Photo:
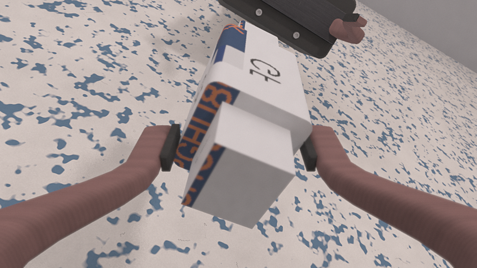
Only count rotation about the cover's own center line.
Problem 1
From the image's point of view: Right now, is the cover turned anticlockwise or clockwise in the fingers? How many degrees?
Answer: 25.3° clockwise
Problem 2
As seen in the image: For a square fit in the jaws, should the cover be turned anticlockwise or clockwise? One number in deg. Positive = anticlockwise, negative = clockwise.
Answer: 25.3
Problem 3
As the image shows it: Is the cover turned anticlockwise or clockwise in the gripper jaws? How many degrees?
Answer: 25.3° clockwise
